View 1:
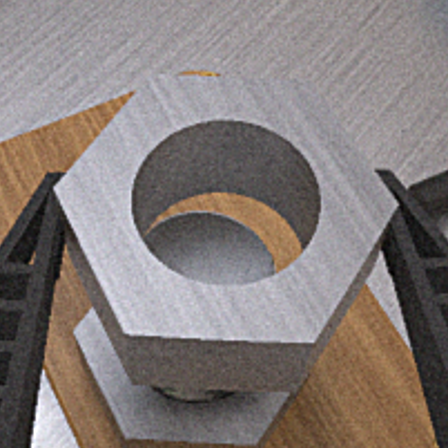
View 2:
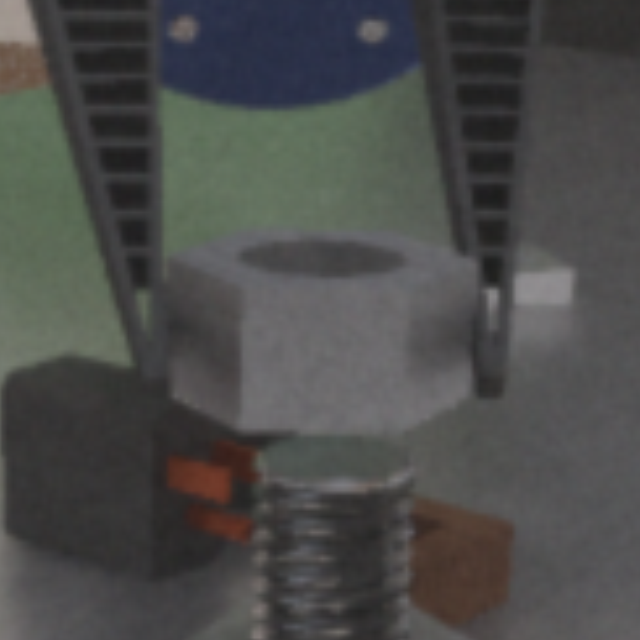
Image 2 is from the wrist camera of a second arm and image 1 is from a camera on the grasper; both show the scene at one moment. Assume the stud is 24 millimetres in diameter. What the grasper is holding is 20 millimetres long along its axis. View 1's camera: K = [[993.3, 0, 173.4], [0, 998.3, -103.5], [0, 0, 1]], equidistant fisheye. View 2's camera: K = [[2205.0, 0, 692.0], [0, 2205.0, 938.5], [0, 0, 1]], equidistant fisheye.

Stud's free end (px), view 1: (200, 274)
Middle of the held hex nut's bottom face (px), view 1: (220, 265)
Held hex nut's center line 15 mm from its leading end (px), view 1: (224, 218)
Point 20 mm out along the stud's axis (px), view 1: (203, 214)
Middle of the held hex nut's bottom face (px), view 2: (317, 394)
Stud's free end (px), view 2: (335, 456)
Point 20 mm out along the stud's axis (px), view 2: (341, 324)
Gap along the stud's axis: 8.7 mm
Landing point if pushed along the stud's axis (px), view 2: (315, 451)
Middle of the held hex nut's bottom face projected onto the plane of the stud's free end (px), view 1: (218, 289)
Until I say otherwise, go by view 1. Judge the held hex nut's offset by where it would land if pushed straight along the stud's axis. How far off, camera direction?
2.3 mm too close to the camera.
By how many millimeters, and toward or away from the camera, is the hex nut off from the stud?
2.3 mm toward the camera.
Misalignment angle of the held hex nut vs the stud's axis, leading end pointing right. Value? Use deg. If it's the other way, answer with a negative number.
0
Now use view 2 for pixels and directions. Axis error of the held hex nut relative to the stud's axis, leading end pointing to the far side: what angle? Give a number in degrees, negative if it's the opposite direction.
0
